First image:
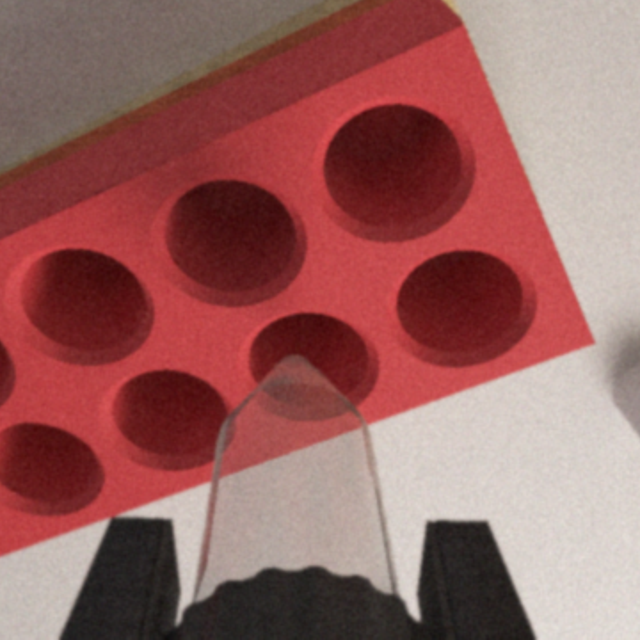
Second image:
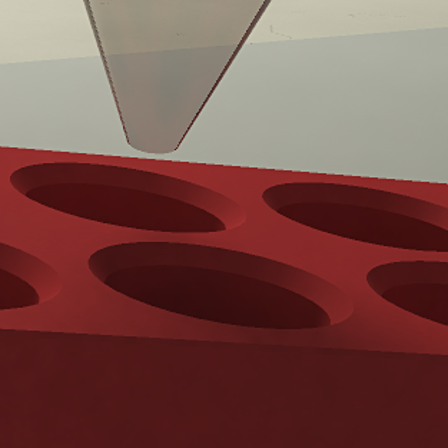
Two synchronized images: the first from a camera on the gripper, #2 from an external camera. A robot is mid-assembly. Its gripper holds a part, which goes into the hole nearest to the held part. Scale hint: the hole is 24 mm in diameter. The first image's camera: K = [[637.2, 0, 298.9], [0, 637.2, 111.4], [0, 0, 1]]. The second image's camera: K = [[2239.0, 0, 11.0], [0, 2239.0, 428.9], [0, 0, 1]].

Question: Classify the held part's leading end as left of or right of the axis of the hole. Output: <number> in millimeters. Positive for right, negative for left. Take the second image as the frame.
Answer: 1.7
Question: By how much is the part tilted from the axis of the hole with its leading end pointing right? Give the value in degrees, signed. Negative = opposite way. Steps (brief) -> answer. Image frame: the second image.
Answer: Leading end at [152, 143]
10 mm back along its center line: [163, 59]
If it were straight, that would be at [168, 55]
The difference has a component of 3.6 px left
At about 9.1 px/mm, that's 3.6 / 9.1 = 0.4 mm
Its back end leans asin(0.4 / 10) = 2° that way, so its leading end points right
=> 2
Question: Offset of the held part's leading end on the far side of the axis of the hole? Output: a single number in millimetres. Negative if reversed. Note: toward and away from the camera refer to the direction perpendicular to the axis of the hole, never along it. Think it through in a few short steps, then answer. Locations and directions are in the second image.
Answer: The second image: leading end at [152, 143], hole at [128, 196]
The first image: leading end at [294, 369], hole at [308, 368]
Let g be the gap along the axis, d the offset away from the second image's camera, and s the offset to the right in the second image
s ≈ 1.7 mm
In the second image it looks 6.3 mm out along the axis: 0.97 g + 0.24 d = 6.3
In the first image it looks 0.2 mm out along the axis: 0.69 g + 0.72 d + 0.07 s = 0.2
Solving: g = 8.5 mm, d = -8.0 mm
=> -8.0
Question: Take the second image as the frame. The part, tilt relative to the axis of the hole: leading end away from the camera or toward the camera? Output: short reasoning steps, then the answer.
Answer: Leading end at [152, 143]
10 mm back along its center line: [163, 59]
If it were straight, that would be at [168, 55]
The difference has a component of 3.1 px toward the camera
At about 1.68 px/mm, that's 3.1 / 1.68 = 1.8 mm
Its back end leans asin(1.8 / 10) = 10° that way, so its leading end points away from the camera
=> away
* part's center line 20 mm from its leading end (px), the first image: [295, 450]
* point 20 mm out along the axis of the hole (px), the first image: [309, 458]
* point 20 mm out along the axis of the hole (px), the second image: [157, 26]
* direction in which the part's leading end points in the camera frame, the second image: [-0.09, 0.85, 0.51]
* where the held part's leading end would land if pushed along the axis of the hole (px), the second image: [139, 215]
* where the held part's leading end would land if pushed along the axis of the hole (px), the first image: [294, 336]
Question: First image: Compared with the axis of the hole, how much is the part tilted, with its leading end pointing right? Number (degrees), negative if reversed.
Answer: -1
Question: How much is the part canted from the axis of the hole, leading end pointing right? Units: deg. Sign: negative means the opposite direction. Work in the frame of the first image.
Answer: -1
